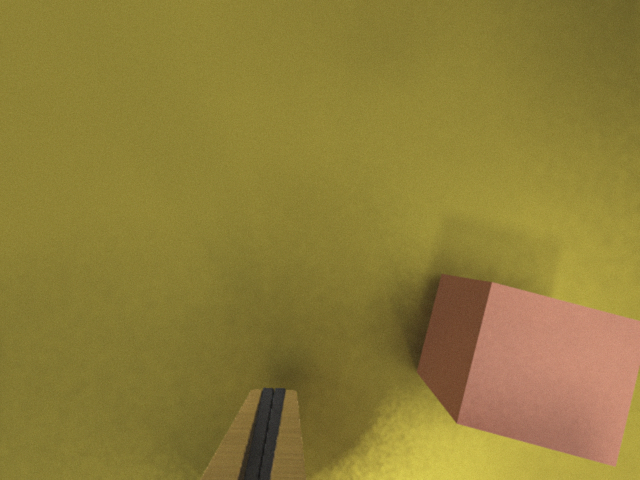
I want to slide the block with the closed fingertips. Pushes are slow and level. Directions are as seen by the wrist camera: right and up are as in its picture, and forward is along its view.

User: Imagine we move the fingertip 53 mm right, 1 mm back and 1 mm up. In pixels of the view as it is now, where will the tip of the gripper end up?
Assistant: (523, 398)

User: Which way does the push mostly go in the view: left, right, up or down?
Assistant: right

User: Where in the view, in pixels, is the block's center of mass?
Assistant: (512, 352)

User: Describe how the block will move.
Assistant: It slides, and turns counterclockwise by about 45° (seen from above).
